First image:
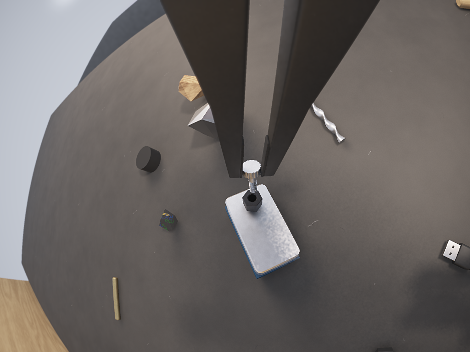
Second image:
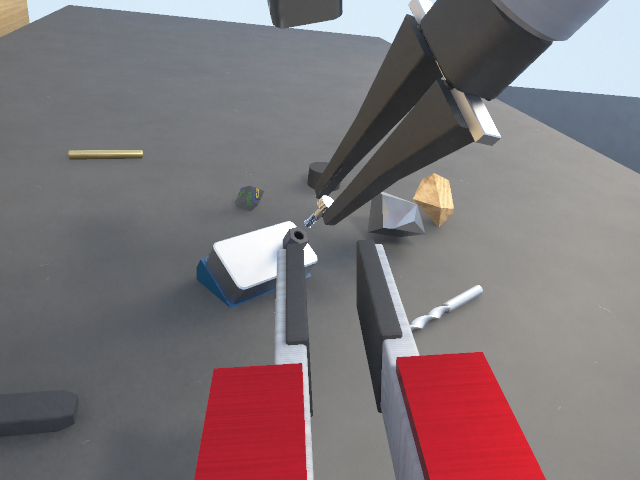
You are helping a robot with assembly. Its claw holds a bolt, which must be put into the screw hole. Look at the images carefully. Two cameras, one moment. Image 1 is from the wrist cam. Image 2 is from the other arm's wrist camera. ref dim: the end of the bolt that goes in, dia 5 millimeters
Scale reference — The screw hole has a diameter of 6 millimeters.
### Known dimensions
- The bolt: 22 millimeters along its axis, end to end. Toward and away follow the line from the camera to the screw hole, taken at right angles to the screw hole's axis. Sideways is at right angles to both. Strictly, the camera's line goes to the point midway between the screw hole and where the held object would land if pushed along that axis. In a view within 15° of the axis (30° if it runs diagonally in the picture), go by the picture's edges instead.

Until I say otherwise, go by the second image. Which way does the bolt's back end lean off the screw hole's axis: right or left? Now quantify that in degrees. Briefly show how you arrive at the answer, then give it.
Tip at [307, 224]
20 mm back along its center line: [328, 204]
If it were straight, that would be at [320, 204]
The difference has a component of 6.2 px right
At about 1.69 px/mm, that's 6.2 / 1.69 = 3.7 mm
Its back end leans asin(3.7 / 20) = 11° that way, so its tip points left
=> right, 11 degrees

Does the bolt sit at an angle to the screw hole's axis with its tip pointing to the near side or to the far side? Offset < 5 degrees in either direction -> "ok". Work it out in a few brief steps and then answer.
Tip at [307, 224]
20 mm back along its center line: [328, 204]
If it were straight, that would be at [320, 204]
The difference has a component of 4.7 px to the far side
At about 1.09 px/mm, that's 4.7 / 1.09 = 4.3 mm
Its back end leans asin(4.3 / 20) = 12° that way, so its tip points to the near side
=> near side

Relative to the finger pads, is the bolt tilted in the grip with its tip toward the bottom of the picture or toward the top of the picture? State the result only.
down
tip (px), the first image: [253, 190]
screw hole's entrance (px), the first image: [252, 197]
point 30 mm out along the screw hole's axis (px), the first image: [251, 177]
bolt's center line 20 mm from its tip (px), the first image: [251, 168]
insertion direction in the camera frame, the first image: [0.08, 0.49, 0.87]
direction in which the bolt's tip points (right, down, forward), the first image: [0.13, 0.71, 0.69]
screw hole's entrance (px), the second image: [299, 235]
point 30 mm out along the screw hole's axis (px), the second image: [319, 205]
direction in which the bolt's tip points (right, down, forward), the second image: [-0.64, 0.59, 0.50]
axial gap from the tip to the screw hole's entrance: 12.0 mm
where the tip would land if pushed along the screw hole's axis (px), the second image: [299, 236]
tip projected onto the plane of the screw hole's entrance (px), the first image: [253, 197]

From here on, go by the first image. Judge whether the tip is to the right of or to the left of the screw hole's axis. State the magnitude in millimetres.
right, 0.9 mm
